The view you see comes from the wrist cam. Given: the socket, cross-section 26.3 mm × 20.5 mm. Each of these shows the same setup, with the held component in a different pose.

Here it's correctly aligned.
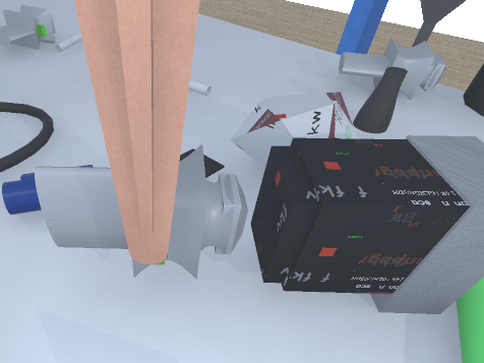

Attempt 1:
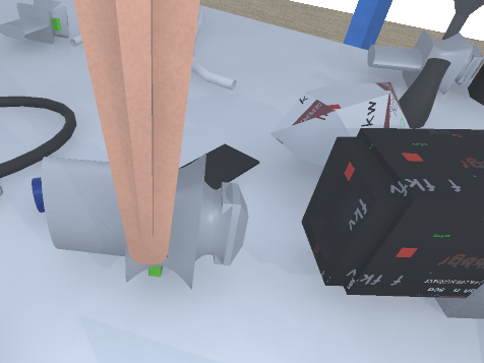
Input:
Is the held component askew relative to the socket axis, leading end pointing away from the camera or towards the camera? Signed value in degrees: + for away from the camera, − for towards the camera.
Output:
-4
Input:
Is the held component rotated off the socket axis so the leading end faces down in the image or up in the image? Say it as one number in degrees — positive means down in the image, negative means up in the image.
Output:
4
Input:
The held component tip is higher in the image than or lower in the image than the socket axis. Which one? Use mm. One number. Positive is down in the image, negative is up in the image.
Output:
4.8
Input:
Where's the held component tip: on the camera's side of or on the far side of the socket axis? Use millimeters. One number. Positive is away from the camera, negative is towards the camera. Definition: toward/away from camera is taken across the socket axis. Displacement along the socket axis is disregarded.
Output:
5.0
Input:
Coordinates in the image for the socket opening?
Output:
(330, 212)
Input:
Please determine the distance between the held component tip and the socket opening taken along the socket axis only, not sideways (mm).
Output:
26.3

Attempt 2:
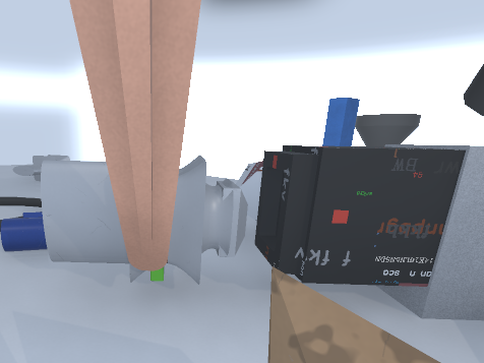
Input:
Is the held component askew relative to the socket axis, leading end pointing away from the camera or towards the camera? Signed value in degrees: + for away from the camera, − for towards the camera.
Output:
0
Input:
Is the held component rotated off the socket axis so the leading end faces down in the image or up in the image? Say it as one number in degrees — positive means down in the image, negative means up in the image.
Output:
0
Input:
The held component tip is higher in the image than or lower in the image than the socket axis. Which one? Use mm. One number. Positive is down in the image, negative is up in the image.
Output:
3.8
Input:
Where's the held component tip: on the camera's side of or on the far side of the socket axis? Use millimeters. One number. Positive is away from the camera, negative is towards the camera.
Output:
0.8
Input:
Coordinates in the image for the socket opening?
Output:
(270, 207)
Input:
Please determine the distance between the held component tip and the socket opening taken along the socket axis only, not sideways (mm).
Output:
8.8

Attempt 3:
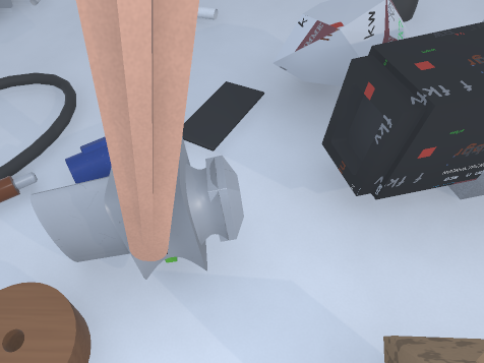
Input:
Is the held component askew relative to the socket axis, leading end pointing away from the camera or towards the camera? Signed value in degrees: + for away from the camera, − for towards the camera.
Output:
-13
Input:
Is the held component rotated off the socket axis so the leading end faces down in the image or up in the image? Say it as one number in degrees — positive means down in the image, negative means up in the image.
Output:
0
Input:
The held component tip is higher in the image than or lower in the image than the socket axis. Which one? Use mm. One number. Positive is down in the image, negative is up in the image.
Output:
13.8
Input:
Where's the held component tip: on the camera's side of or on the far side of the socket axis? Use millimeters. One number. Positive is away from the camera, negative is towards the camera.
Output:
-13.2
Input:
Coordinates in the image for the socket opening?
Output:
(353, 131)
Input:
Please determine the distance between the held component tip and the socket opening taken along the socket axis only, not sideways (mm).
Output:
47.0

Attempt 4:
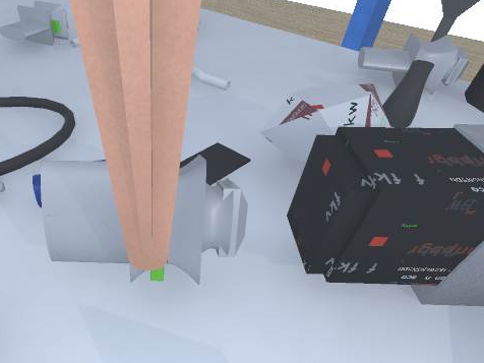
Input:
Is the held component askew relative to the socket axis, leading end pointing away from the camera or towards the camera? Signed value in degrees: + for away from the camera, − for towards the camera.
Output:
0
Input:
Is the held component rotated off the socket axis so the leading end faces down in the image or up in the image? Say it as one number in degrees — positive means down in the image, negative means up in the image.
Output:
0
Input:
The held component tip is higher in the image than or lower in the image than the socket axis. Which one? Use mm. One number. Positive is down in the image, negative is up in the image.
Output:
4.6
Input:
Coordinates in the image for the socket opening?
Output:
(311, 205)
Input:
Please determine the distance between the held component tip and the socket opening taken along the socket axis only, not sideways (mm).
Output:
23.1

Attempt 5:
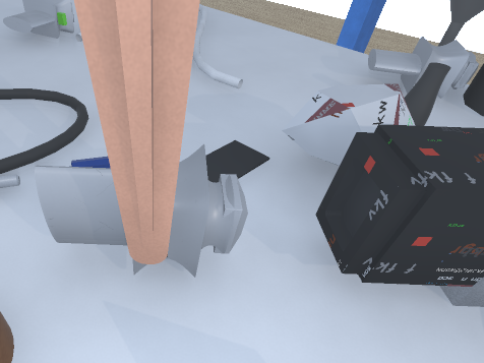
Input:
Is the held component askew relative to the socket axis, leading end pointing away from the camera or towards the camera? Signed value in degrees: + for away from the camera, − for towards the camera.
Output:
0
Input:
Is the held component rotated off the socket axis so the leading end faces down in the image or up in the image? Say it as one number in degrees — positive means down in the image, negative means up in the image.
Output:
0
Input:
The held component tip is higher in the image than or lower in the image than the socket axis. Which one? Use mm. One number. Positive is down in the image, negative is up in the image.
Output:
5.3
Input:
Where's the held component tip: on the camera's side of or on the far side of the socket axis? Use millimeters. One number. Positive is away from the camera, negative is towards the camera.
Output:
4.6
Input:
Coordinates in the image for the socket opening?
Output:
(348, 204)
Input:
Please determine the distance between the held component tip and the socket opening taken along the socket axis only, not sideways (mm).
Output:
34.6
